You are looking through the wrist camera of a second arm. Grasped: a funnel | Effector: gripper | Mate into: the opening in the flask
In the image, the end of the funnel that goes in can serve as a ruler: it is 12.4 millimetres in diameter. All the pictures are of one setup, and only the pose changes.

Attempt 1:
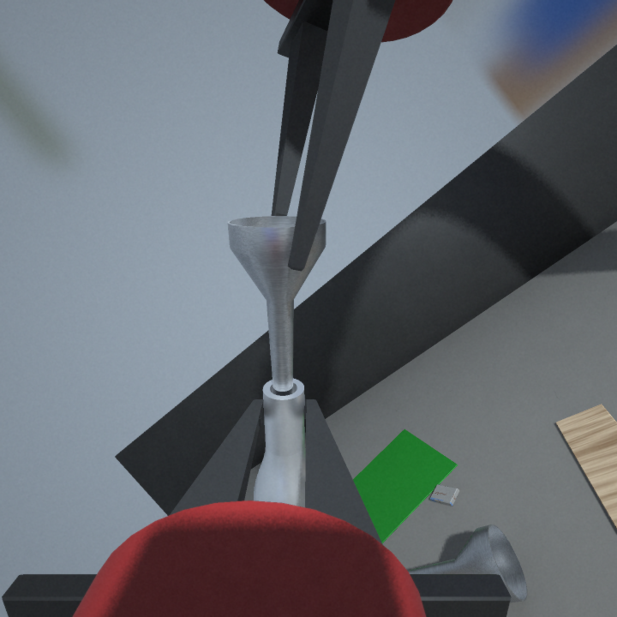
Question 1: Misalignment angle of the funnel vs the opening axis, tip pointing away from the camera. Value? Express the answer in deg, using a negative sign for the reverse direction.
+2
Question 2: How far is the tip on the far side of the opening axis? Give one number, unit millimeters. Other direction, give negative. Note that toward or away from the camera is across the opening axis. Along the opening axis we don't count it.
-0.1
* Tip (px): [283, 385]
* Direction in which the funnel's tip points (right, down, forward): [0.00, 0.93, 0.36]

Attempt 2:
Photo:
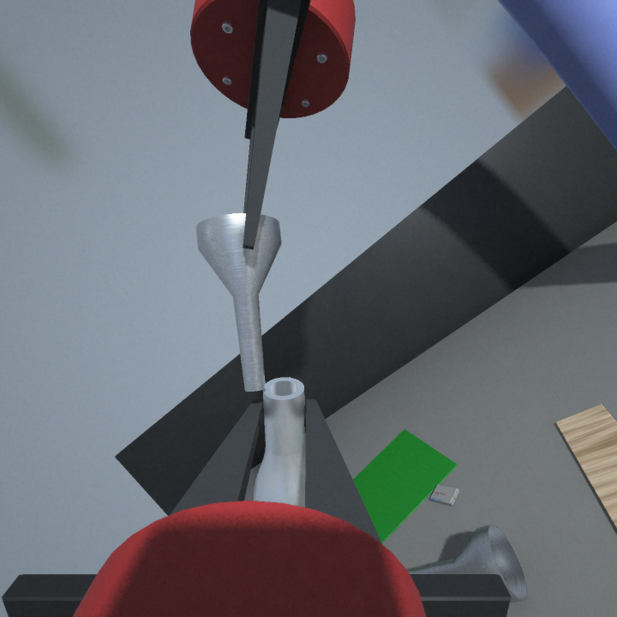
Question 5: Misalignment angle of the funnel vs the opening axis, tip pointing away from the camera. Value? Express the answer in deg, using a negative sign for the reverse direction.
-21
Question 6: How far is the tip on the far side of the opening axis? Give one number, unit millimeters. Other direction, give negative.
-2.4
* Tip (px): [255, 389]
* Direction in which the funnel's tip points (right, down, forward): [0.11, 0.99, -0.03]

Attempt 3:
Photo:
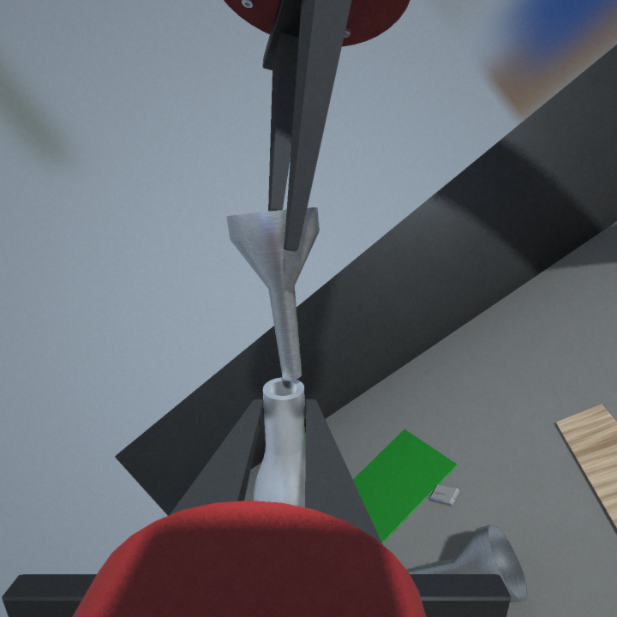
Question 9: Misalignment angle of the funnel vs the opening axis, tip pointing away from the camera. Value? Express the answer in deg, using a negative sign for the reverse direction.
-4
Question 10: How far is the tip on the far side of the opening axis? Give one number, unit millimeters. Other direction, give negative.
+3.9
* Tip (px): [292, 375]
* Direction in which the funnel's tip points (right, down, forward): [0.10, 0.96, 0.27]

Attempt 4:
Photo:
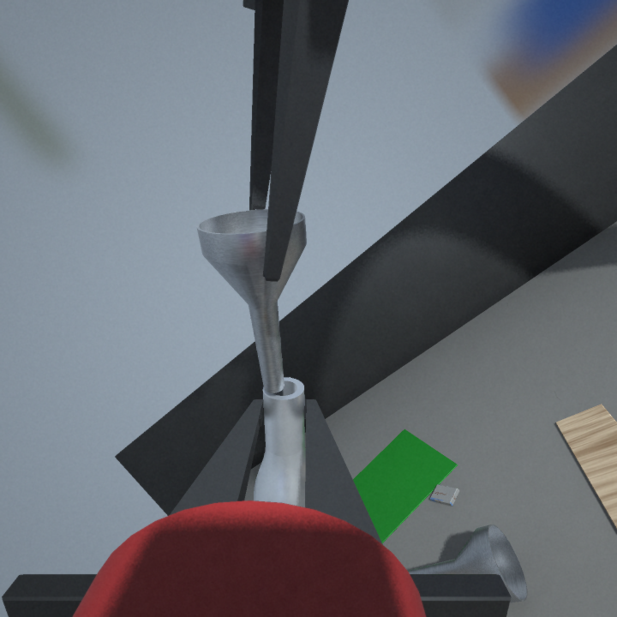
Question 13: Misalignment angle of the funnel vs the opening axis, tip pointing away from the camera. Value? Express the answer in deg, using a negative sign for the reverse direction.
+8
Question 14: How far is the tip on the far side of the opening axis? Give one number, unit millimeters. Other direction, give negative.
-3.7
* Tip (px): [274, 386]
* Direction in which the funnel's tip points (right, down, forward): [0.06, 0.89, 0.46]

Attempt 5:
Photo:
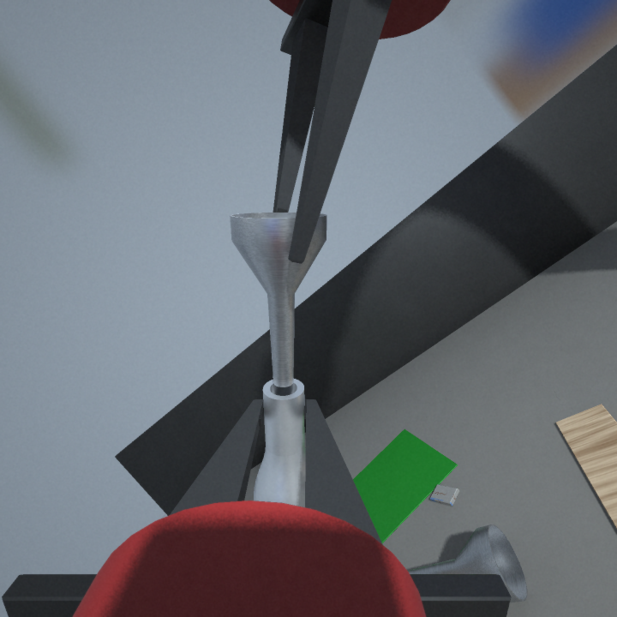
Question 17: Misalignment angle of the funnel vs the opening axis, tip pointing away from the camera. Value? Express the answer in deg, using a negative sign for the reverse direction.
0
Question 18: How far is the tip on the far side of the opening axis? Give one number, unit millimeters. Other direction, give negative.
0.0
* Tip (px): [283, 381]
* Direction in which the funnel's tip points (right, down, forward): [0.00, 0.95, 0.32]

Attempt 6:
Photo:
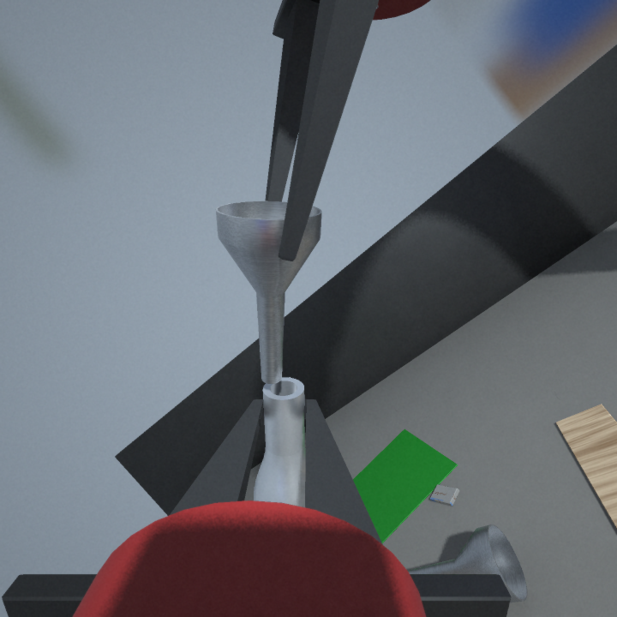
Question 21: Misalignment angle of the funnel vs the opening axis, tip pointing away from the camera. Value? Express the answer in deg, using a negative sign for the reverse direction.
+7
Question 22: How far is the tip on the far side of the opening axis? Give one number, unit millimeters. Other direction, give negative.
-1.2
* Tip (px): [271, 377]
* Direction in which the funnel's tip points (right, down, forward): [-0.04, 0.90, 0.44]

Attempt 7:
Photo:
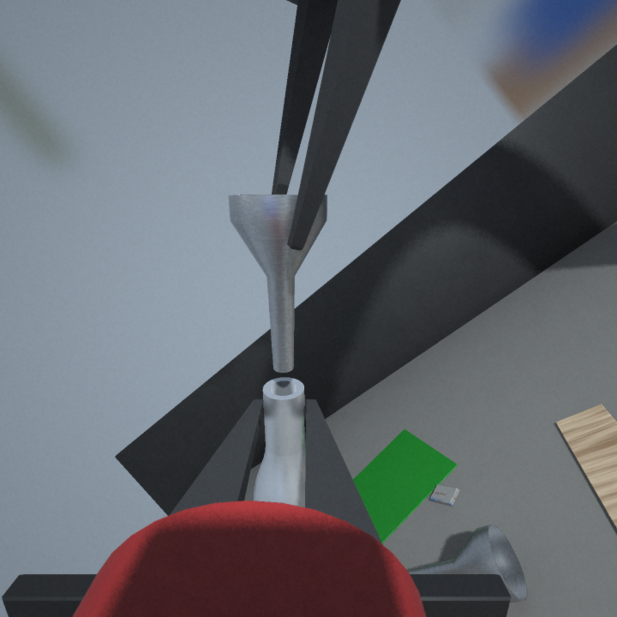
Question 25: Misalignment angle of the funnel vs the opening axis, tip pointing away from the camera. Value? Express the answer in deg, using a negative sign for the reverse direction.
0
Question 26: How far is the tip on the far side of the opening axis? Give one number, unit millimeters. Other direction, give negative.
-0.1
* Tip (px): [283, 367]
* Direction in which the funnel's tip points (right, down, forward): [0.00, 0.94, 0.33]

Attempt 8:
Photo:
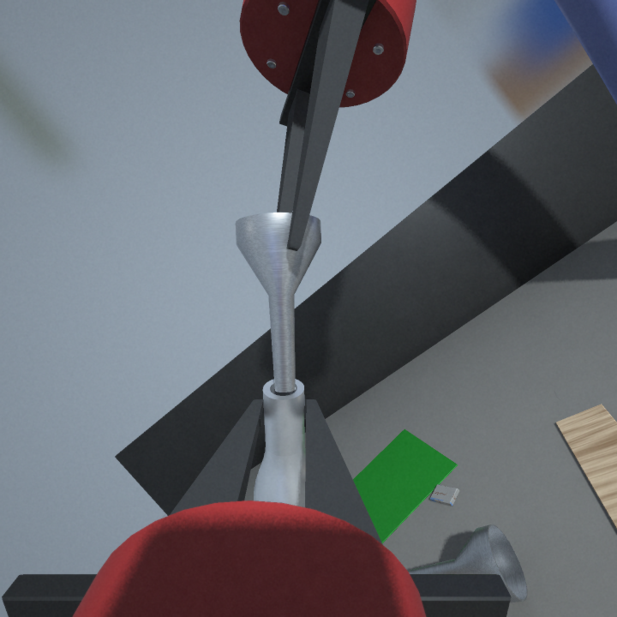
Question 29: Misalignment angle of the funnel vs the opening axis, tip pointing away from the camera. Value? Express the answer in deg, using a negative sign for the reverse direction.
-17
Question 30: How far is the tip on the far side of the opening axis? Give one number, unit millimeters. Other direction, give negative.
-4.8
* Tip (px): [285, 389]
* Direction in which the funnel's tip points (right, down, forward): [0.04, 1.00, 0.03]
